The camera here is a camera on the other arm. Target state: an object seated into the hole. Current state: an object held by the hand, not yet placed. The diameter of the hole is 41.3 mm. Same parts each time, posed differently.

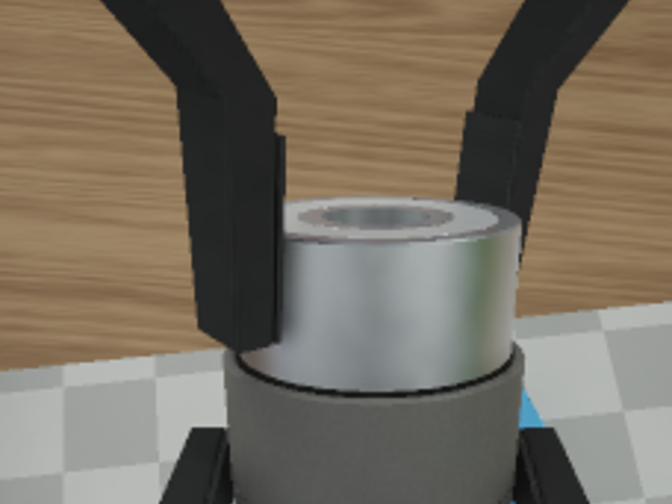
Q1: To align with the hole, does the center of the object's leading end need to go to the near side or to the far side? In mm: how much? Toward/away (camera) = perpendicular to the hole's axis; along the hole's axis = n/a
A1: 0.2 mm to the far side
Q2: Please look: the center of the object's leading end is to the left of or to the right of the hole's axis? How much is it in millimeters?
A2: 0.2 mm right
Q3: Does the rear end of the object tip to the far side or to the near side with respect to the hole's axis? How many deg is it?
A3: 0°
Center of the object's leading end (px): (374, 344)
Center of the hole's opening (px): (373, 347)

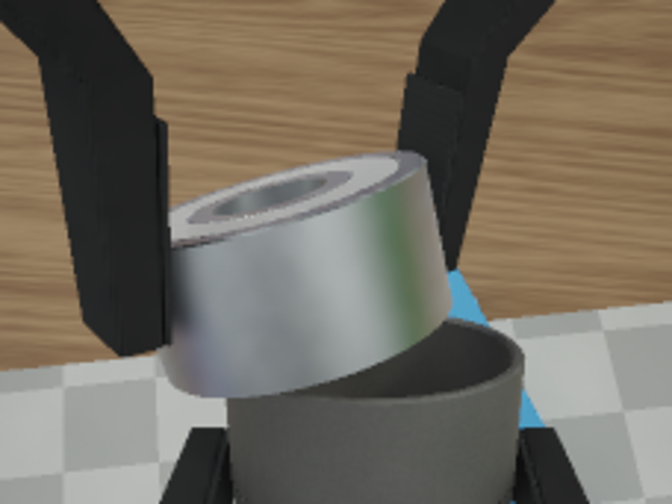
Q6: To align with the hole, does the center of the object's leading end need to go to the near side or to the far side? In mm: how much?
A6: 8.4 mm to the far side
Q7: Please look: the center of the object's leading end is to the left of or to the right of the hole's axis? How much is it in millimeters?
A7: 9.4 mm left
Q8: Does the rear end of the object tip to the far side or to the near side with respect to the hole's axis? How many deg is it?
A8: 2° to the near side
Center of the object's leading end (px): (308, 331)
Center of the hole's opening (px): (373, 347)
